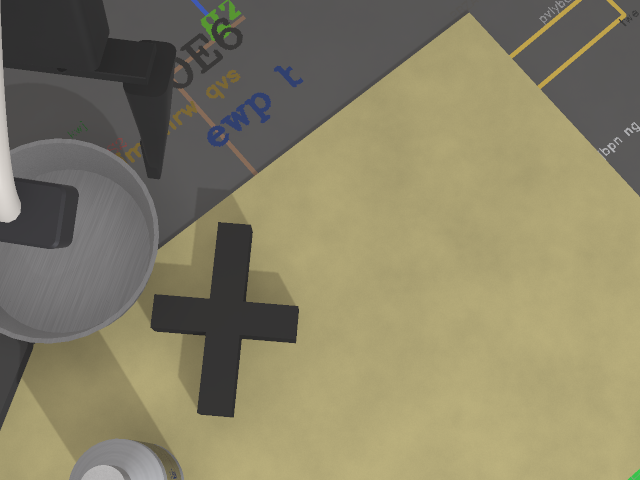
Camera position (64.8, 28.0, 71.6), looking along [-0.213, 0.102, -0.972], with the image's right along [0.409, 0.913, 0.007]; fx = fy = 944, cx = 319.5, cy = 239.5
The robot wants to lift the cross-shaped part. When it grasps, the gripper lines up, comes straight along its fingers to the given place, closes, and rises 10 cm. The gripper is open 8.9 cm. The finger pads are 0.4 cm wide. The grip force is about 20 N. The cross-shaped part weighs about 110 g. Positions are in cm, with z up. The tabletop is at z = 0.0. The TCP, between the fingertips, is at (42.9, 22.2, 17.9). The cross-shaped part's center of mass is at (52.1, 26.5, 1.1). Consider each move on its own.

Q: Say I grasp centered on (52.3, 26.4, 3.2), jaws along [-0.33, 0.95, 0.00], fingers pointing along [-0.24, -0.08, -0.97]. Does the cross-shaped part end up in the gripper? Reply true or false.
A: false

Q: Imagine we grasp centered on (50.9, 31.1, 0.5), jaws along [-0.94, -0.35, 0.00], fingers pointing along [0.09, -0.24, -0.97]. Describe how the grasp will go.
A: A finger hits the cross-shaped part on the way in.

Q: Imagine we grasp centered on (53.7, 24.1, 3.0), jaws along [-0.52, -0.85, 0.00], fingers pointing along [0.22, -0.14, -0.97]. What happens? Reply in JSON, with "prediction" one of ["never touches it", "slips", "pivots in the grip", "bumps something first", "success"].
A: {"prediction": "never touches it"}
